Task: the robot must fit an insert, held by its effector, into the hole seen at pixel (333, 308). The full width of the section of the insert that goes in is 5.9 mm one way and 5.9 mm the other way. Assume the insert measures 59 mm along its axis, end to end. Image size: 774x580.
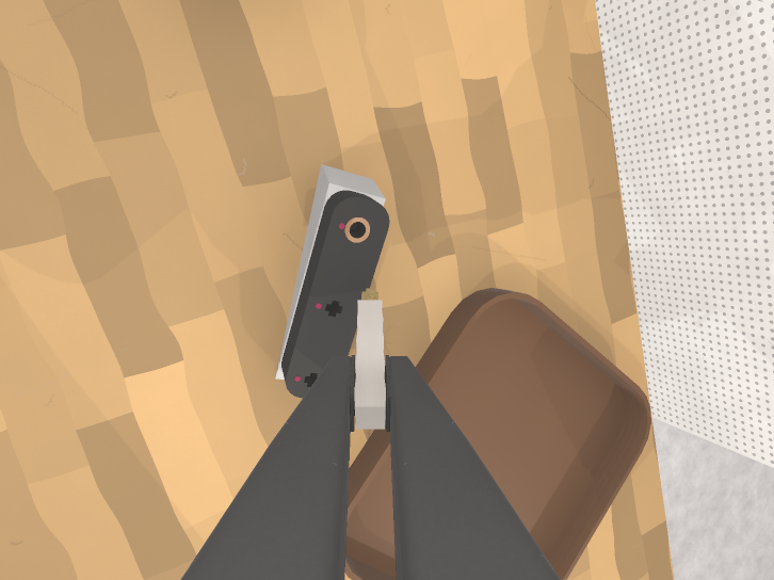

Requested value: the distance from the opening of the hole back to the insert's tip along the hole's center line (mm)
4.1
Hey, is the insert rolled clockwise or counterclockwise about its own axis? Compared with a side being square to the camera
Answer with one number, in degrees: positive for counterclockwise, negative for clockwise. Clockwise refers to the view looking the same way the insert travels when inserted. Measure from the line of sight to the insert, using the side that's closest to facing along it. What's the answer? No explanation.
0
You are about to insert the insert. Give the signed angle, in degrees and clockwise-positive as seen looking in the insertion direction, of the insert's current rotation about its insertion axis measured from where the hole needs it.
-19°
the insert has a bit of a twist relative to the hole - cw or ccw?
ccw
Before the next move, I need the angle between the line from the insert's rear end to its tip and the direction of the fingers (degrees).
0
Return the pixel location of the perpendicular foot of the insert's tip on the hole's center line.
(336, 313)
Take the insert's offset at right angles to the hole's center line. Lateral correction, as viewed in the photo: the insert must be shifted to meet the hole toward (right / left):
Left
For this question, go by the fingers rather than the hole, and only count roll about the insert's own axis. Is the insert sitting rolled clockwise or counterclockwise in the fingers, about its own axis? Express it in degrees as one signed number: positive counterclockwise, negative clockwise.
0
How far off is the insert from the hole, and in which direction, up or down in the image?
5.8 mm up
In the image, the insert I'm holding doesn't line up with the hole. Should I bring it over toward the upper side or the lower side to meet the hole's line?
lower
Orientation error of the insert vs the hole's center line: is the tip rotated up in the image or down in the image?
up
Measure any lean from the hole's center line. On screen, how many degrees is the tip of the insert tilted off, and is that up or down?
10°, up
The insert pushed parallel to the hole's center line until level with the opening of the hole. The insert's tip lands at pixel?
(366, 290)
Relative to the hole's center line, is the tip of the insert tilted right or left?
right
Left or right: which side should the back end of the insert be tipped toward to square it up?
Right
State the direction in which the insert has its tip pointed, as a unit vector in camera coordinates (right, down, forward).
[-0.01, -0.53, 0.85]
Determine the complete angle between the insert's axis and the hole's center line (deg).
19
